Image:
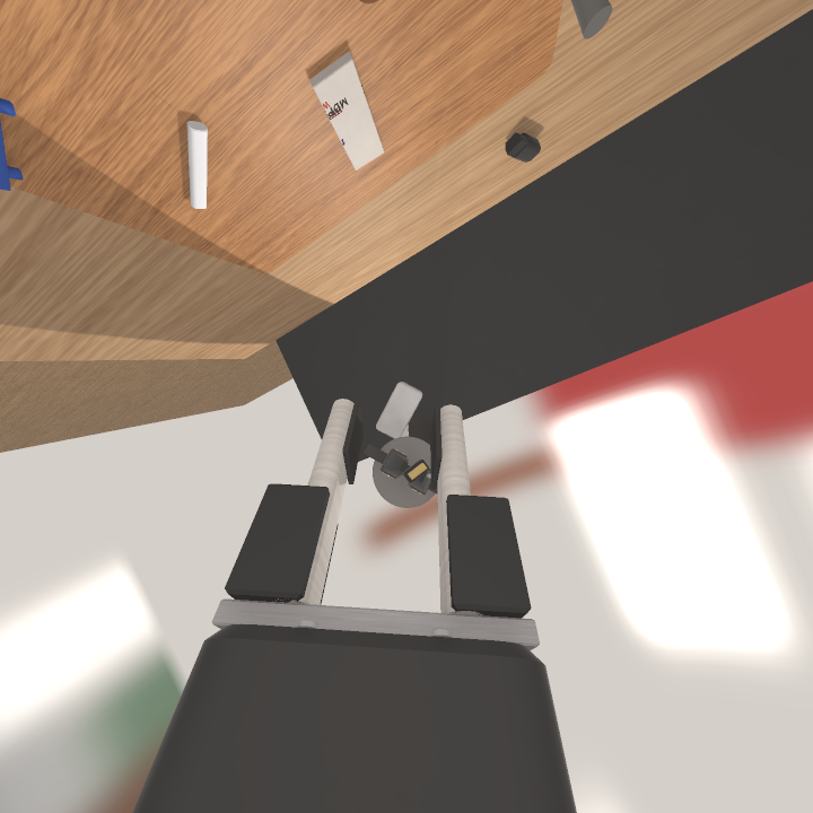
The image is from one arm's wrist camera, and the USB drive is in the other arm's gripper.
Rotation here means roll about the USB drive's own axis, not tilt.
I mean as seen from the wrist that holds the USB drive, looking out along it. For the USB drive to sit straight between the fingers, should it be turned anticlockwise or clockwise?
clockwise

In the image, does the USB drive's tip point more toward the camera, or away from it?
toward
